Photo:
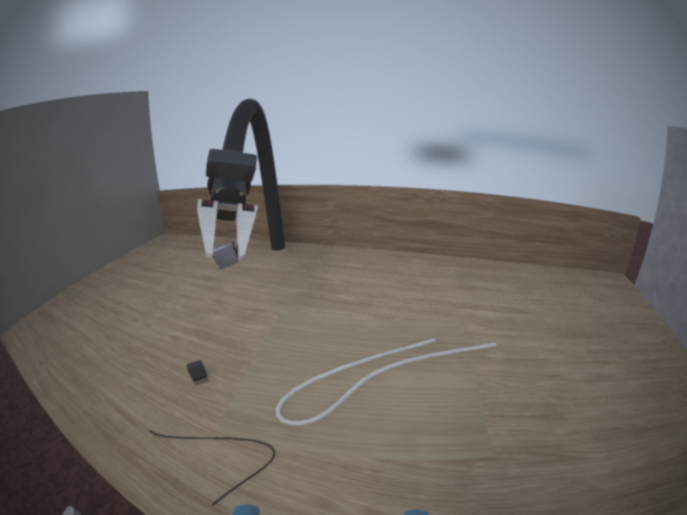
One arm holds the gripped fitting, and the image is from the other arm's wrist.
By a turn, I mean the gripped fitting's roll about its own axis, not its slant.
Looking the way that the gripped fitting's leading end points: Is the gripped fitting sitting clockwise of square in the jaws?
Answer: yes
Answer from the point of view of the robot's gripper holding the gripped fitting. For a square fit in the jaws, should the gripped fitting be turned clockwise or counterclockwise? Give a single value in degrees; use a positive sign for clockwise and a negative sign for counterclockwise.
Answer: -26
